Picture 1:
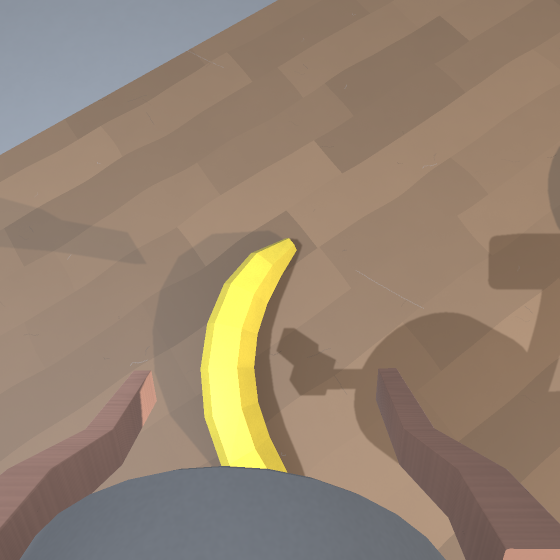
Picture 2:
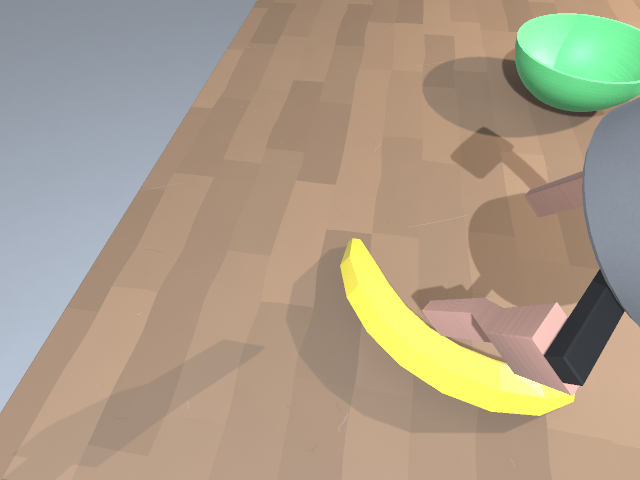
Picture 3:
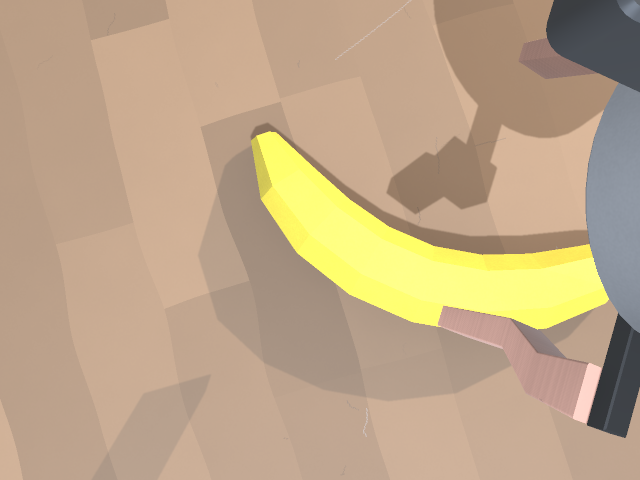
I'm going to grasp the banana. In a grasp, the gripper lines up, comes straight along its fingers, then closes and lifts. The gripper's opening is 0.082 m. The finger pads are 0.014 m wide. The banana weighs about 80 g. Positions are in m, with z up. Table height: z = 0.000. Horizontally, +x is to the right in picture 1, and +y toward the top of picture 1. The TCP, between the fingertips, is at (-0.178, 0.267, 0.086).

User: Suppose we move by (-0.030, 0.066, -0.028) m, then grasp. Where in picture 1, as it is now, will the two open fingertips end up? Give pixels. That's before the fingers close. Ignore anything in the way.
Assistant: (130, 247) and (293, 244)

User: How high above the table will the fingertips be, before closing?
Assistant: 0.058 m

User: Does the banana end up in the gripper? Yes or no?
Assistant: No

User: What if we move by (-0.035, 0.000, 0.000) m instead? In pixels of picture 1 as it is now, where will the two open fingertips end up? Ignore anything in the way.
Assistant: (60, 385) and (279, 384)

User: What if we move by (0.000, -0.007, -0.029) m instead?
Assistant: (177, 399) and (362, 398)
